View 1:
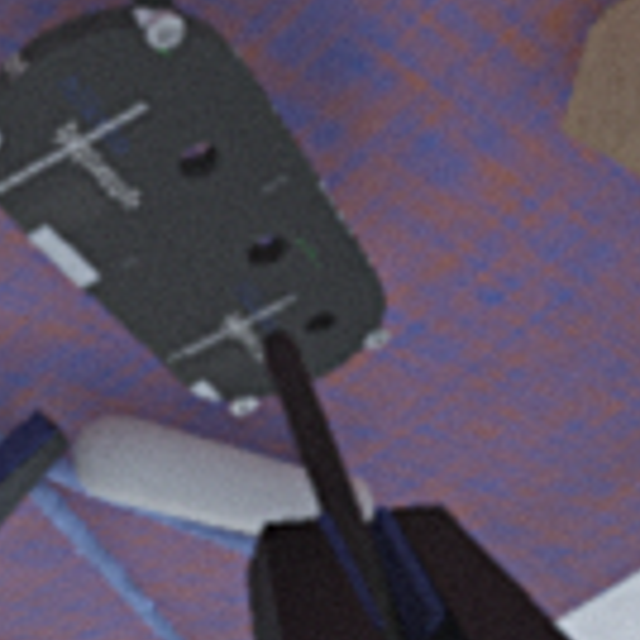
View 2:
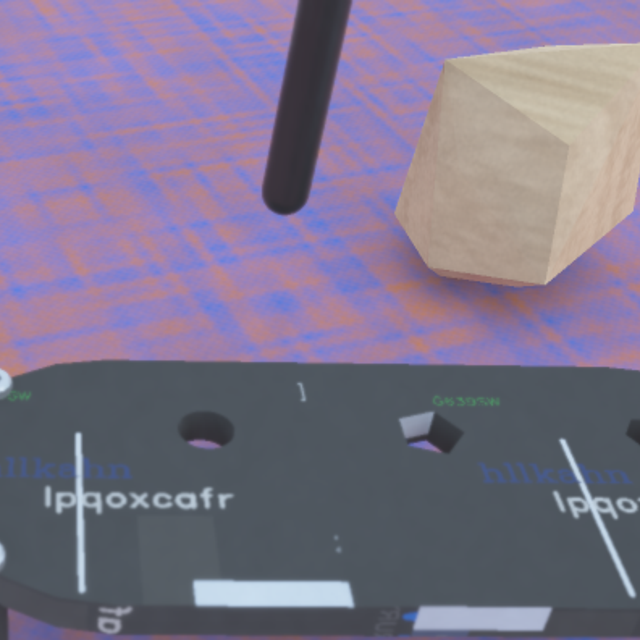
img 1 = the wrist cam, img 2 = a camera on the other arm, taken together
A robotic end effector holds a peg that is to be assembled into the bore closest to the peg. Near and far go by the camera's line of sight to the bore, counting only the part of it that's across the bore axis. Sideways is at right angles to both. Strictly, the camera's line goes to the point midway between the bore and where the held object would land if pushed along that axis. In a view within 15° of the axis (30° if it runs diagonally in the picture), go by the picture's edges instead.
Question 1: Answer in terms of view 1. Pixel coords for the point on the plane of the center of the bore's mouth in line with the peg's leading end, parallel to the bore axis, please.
[217, 178]

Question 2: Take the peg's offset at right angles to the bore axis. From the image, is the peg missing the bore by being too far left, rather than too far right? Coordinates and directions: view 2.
No

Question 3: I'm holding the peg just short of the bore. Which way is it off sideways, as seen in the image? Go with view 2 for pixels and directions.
Right.

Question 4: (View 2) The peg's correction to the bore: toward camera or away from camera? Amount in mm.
Toward camera, 1 mm.

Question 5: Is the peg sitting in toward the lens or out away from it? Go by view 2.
out

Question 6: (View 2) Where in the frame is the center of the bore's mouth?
[206, 429]

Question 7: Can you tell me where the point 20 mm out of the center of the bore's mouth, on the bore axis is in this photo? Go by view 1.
[240, 276]

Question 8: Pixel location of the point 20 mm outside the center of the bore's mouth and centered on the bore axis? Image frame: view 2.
[226, 274]

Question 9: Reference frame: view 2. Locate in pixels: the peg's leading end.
[281, 212]

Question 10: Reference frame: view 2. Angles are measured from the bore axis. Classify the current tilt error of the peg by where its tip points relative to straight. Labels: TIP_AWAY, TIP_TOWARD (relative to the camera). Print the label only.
TIP_TOWARD

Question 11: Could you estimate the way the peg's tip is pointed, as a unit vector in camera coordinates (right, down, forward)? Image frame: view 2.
[-0.09, 0.76, 0.64]

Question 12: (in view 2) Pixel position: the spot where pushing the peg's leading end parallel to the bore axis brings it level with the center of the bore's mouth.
[247, 426]

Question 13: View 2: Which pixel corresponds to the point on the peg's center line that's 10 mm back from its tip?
[301, 113]

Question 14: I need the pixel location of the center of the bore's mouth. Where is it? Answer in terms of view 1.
[199, 162]

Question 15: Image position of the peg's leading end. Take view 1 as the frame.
[273, 334]

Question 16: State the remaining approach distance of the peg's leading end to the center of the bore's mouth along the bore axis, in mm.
27 mm

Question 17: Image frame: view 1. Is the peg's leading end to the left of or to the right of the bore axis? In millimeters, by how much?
right, 2 mm

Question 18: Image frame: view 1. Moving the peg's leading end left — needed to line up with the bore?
yes
